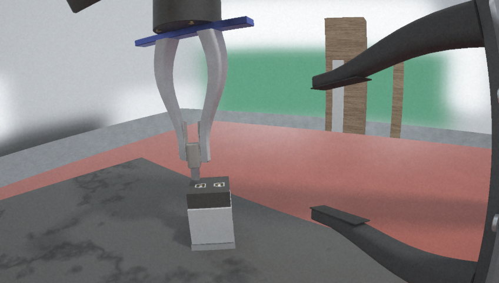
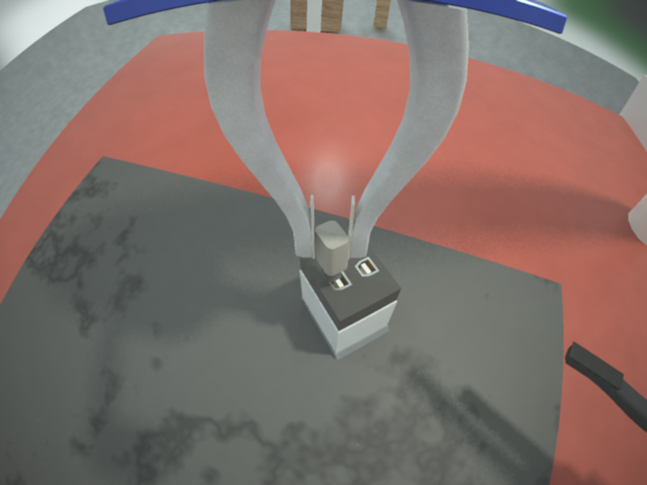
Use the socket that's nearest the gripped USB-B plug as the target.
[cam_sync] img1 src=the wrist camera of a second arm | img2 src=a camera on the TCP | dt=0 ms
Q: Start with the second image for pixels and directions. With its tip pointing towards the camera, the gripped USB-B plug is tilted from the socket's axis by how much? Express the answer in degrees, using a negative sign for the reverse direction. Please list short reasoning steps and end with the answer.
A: If it were straight, the gripped USB-B plug would be seen about 31° from end-on
It's seen about 32° from end-on
Its tail end leans 32 - 31 = 1° away from the camera, so its tip points towards the camera
Final answer: +1

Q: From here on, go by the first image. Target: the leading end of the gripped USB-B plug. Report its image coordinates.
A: [195, 179]

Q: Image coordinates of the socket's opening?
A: [200, 185]

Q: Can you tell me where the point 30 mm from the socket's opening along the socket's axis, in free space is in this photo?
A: [197, 152]

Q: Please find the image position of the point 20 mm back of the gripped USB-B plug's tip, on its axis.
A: [193, 157]

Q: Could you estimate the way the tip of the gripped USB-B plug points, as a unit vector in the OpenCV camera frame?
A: [0.05, 0.99, 0.16]

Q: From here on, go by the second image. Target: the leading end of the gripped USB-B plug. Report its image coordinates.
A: [330, 275]

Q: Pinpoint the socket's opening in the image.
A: [338, 281]

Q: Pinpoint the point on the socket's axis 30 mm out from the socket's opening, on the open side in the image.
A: [341, 245]

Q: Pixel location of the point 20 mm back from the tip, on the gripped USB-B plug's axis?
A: [331, 251]

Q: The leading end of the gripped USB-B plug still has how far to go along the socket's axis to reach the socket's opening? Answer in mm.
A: 5.7 mm

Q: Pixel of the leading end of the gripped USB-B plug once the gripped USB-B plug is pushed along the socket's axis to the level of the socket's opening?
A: [330, 281]

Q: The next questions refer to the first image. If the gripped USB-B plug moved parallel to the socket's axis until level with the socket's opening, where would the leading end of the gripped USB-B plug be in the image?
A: [196, 185]
